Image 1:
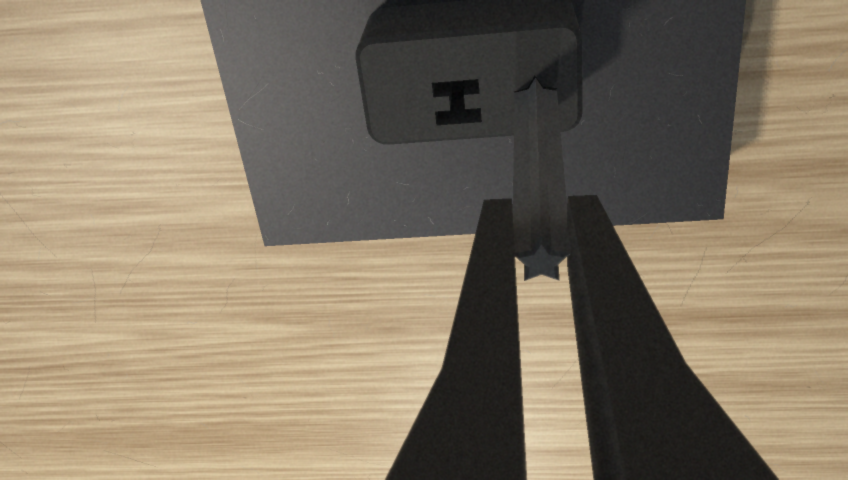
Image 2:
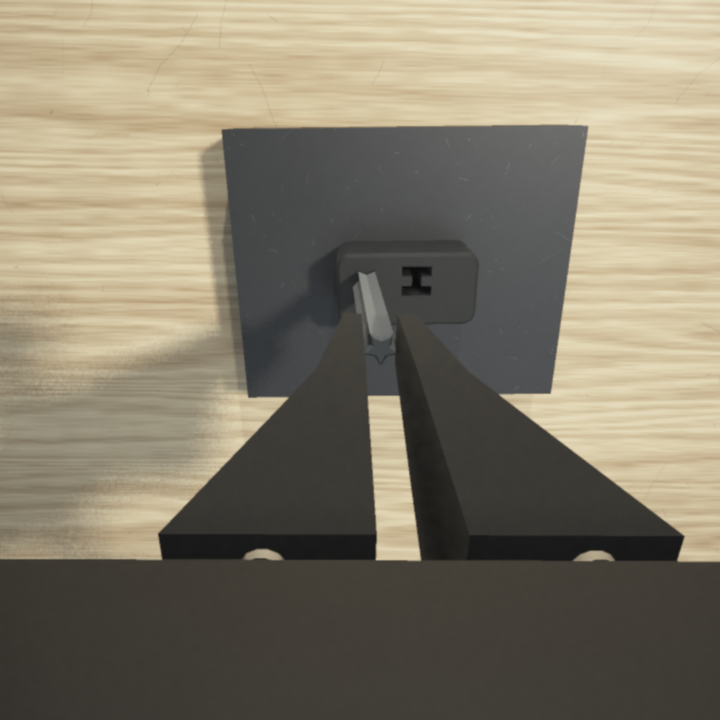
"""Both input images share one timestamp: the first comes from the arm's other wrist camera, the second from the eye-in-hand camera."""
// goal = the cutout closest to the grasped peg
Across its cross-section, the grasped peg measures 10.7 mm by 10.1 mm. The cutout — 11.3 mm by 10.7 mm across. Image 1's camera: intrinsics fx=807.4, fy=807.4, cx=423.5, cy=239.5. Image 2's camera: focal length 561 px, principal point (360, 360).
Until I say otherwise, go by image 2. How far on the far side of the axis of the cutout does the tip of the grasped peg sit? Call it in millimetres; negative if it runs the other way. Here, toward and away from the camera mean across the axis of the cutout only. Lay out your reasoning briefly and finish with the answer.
Image 2: tip at (366, 282), cutout at (366, 281)
Image 1: tip at (535, 97), cutout at (535, 96)
Let g be the gap along the axis, d the offset away from image 2's camera, and s the offset to the right in image 2
s ≈ 0.0 mm
In image 2 it looks 0.1 mm out along the axis: 0.27 g + 0.96 d = 0.1
In image 1 it looks 0.1 mm out along the axis: 0.39 g - 0.92 d - 0.01 s = 0.1
Solving: g = 0.3 mm, d = 0.0 mm
Answer: 0.0
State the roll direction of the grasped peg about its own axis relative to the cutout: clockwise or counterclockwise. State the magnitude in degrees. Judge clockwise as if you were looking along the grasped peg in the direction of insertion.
Clockwise, 1°
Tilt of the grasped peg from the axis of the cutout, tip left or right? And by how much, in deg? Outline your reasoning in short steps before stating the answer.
Tip at (366, 282)
50 mm back along its center line: (375, 322)
If it were straight, that would be at (369, 324)
The difference has a component of 5.8 px right
At about 3.14 px/mm, that's 5.8 / 3.14 = 1.8 mm
Its back end leans asin(1.8 / 50) = 2° that way, so its tip points left
Answer: Left, 2°
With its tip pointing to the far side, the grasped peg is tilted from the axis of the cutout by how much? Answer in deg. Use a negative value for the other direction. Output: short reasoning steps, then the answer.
If it were straight, the grasped peg would be seen about 16° from end-on
It's seen about 15° from end-on
Its back end leans 16 - 15 = 1° to the near side, so its tip points to the far side
Answer: 1
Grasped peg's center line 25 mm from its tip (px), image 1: (537, 141)
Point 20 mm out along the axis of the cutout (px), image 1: (539, 130)
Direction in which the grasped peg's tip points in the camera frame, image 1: [0.10, -0.56, 0.82]
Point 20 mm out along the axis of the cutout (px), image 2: (367, 296)
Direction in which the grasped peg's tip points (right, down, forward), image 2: [-0.05, -0.38, 0.92]
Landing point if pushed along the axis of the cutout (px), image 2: (366, 281)
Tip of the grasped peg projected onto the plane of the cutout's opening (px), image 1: (535, 96)
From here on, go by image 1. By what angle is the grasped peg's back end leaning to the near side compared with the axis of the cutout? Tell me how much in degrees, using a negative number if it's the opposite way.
-1
